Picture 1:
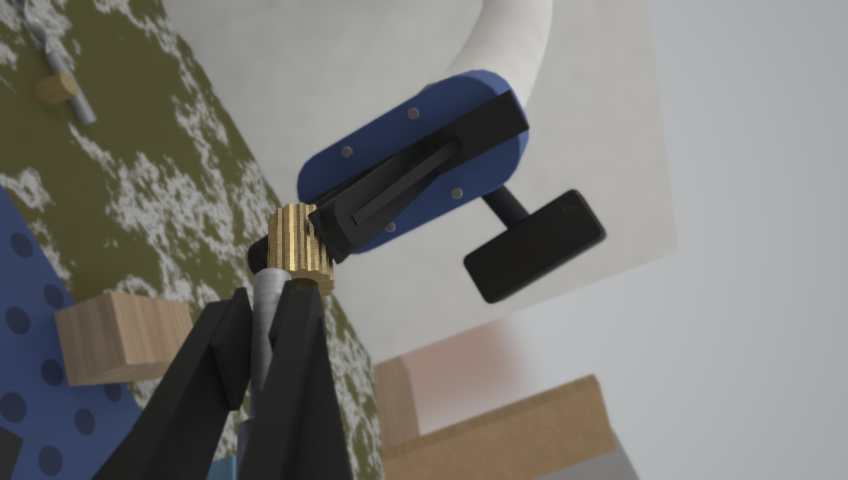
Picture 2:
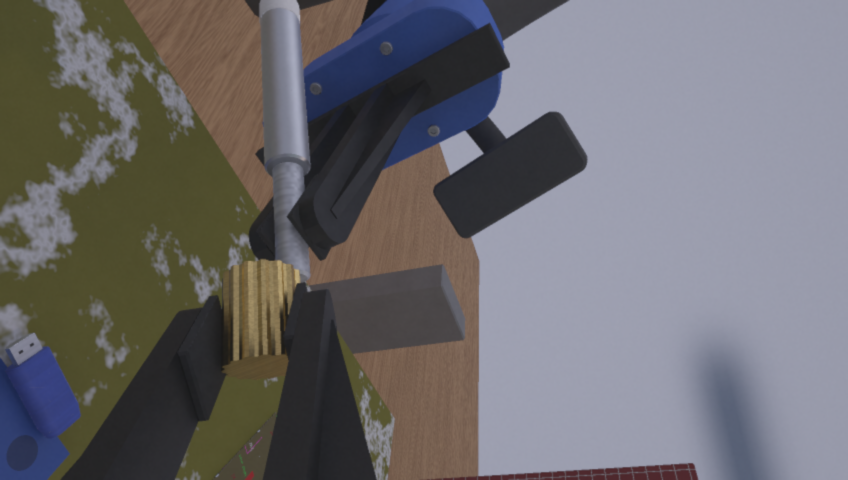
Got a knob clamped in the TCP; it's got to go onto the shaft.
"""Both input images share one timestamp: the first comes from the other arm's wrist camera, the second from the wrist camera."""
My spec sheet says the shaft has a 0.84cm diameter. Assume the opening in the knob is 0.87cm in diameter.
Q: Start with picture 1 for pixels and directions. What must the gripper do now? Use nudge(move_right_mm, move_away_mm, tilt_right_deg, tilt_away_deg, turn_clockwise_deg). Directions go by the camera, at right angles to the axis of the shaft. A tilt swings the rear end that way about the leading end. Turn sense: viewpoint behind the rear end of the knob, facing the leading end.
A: nudge(-6.8, -13.7, 0, 0, 0)
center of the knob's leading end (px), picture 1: (301,287)
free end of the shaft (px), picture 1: (272,276)
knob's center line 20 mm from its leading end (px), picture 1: (300,225)
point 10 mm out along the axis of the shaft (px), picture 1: (273,240)
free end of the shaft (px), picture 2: (293,279)
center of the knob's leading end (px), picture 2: (261,276)
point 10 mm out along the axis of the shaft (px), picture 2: (295,316)
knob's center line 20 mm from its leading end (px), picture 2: (264,362)
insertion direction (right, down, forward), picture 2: [-0.15, -0.87, 0.47]
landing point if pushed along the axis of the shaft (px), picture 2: (261,255)
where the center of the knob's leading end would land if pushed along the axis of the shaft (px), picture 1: (301,305)
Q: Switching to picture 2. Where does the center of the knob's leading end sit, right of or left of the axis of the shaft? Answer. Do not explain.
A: left
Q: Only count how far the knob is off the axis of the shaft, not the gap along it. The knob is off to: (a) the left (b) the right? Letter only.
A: a
